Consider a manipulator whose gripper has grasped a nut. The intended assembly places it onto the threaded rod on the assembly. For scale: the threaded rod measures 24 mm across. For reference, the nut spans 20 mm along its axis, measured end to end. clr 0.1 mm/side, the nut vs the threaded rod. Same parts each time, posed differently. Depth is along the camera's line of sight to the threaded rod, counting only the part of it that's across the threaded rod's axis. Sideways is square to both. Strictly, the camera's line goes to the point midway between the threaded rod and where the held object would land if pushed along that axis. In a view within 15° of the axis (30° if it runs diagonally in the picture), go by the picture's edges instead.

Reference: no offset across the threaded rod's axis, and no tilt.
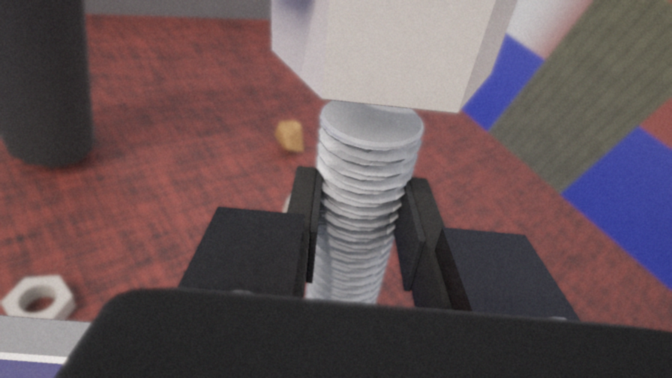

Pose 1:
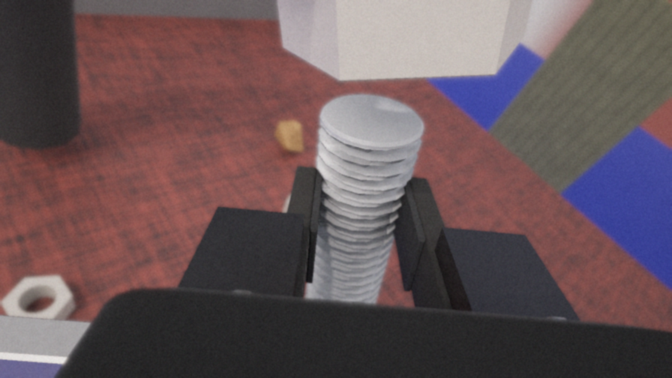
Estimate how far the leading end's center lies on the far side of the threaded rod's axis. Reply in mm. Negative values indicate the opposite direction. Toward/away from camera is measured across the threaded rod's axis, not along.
-2.9
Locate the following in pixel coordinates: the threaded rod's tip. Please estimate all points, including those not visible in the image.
(372,116)
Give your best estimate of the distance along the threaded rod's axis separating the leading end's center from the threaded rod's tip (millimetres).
17.0 mm

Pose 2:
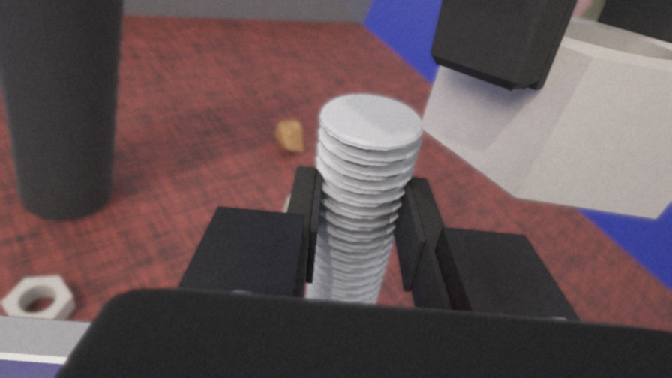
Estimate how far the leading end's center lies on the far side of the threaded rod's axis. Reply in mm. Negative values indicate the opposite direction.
-3.1
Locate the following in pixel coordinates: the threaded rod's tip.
(372,116)
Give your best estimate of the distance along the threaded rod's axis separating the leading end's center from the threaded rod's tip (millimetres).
4.1 mm

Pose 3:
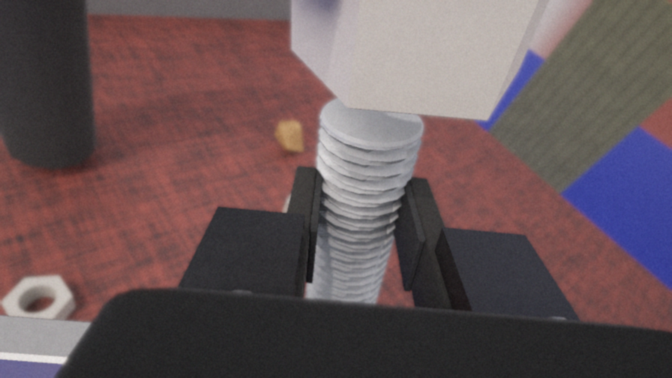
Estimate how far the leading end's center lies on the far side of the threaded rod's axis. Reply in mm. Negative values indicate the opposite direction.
-1.6
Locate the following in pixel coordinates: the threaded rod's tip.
(372,116)
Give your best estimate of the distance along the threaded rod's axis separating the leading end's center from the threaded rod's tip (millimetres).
13.4 mm
